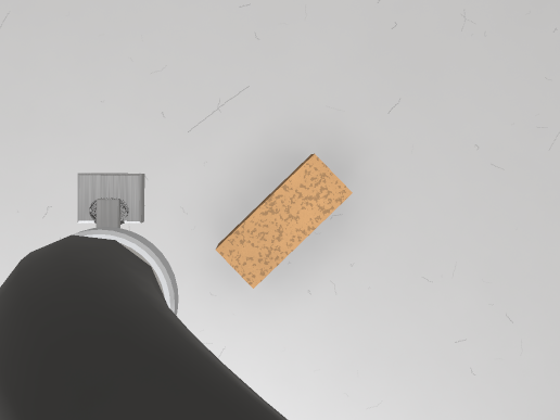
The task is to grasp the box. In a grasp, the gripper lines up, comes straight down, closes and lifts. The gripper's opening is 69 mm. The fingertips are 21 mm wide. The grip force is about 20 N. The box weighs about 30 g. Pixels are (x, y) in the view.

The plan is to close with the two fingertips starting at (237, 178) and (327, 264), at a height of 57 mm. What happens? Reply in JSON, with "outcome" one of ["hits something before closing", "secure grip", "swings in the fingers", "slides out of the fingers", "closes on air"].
{"outcome": "closes on air"}
